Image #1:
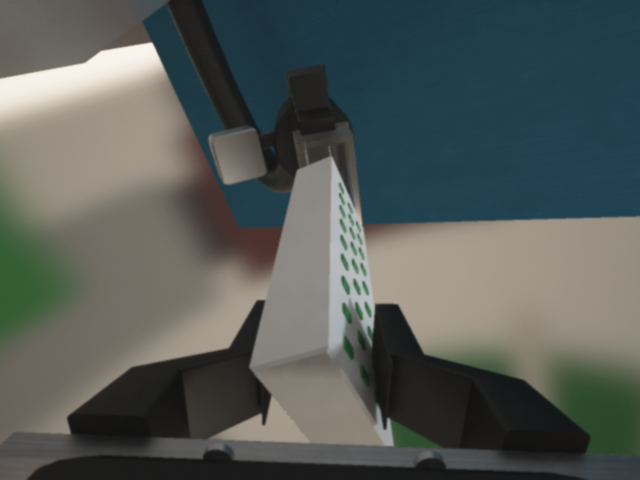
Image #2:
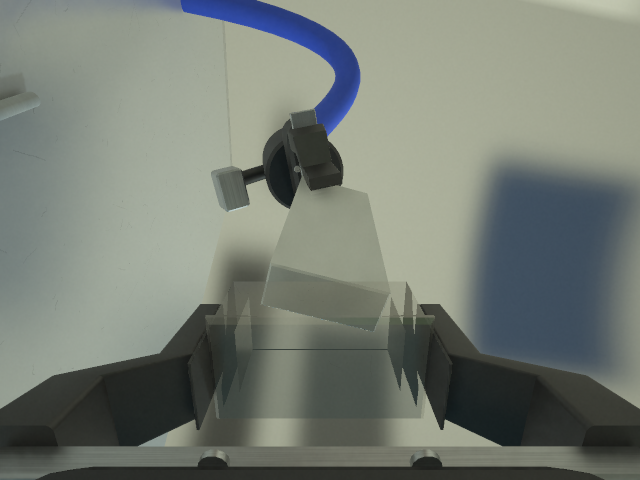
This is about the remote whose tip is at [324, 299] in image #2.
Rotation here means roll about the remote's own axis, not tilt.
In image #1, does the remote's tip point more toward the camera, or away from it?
away
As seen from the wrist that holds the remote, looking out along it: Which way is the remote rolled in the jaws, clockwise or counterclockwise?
counterclockwise
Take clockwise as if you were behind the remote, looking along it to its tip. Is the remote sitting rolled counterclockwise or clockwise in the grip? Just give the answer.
counterclockwise
